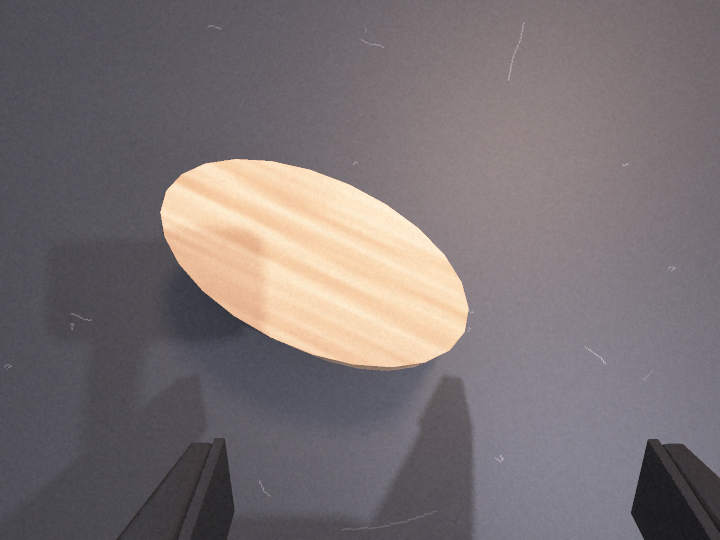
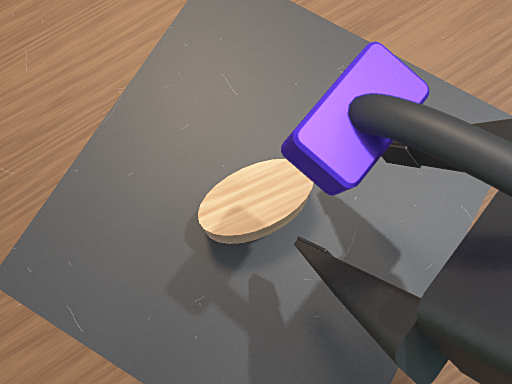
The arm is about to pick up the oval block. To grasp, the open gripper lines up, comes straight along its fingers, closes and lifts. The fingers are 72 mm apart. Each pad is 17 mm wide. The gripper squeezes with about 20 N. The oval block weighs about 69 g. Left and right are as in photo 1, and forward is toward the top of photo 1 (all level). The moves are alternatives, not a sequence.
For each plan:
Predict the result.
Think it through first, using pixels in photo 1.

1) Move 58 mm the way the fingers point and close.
Open fingertips: (278, 317) and (548, 317)
Their height above the table: 28 mm
Way in: a finger hits the oval block at (268, 333).
Answer: A finger hits the oval block on the way in.

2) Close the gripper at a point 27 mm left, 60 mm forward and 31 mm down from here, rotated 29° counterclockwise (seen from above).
Open fingertips: (178, 271) and (433, 136)
Their height above the table: 44 mm
Way in: clear.
The fingers overlap it by 1 mm from their tips.
They meet a corner or a slope.
That's too steep for friction to hold.
Answer: It slips out as the fingers close.

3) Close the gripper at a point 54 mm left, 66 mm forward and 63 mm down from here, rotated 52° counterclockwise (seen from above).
Open fingertips: (153, 310) and (304, 129)
Their height above the table: 13 mm
Way in: clear.
The fingers overlap it by 40 mm from their tips.
Width at the pads: 42 mm
Once gripped, the pads press on it about 10° from head-on.
Weight: about 69 g
Center of mass: (318, 273)
The pads can hold that.
Answer: It's held firmly, and lifts cleanly.

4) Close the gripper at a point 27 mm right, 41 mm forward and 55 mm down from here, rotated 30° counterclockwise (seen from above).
Open fingertips: (395, 357) and (612, 229)
Their height above the table: 20 mm
Way in: a finger hits the oval block at (402, 365).
Answer: A finger hits the oval block on the way in.

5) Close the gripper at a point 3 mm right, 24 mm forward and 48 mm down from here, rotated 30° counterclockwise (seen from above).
Open fingertips: (307, 425) and (540, 286)
Their height above the table: 28 mm
Way in: clear.
The fingers overlap it by 11 mm from their tips.
They meet a corner or a slope.
That's too steep for friction to hold.
Answer: It slips out as the fingers close.

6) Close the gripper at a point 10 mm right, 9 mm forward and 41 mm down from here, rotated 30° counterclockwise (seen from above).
Open fingertips: (329, 486) and (577, 336)
Their height above the table: 35 mm
Way in: clear.
Between the pads: nothing. They close 12 mm short of it.
Answer: The fingers miss it, and close on air.
